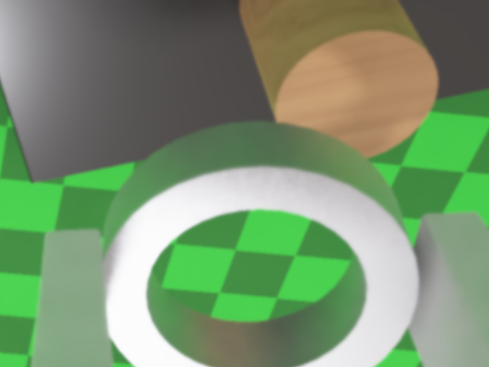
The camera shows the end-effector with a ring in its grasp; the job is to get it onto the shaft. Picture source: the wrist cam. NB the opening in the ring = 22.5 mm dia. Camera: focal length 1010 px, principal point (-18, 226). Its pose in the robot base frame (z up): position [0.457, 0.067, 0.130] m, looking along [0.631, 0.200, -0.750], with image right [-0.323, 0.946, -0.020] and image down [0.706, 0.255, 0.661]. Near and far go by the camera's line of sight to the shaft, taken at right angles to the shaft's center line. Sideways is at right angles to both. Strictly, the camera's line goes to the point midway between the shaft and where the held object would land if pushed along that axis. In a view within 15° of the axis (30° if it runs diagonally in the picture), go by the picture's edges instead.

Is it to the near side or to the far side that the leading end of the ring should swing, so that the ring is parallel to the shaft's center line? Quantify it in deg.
near side, 8°
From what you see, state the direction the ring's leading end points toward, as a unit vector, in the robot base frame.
[0.04, 0.15, -0.99]
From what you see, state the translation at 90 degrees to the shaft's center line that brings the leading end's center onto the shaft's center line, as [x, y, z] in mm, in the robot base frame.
[-14.6, 8.0, 0.0]
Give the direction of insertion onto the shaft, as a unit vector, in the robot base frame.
[0.00, 0.00, -1.00]
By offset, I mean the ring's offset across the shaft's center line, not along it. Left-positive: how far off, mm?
16.0 mm
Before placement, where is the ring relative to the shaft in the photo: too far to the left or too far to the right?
It's too far to the left.
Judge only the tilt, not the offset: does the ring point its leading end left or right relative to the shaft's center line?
right
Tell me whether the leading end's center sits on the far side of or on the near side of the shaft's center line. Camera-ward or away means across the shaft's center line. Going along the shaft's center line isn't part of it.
far side
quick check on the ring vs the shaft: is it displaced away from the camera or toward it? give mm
away from the camera, 4.8 mm
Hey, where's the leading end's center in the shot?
(248, 245)
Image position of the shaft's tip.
(355, 99)
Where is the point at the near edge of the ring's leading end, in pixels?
(203, 128)
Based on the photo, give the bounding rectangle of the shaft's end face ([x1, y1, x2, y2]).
[275, 31, 437, 161]
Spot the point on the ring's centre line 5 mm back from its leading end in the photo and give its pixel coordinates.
(251, 273)
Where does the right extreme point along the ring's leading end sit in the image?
(398, 205)
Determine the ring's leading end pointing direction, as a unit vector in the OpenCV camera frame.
[0.15, -0.59, 0.80]
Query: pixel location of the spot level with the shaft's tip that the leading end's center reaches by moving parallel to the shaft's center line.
(230, 176)
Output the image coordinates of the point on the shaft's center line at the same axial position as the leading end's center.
(386, 166)
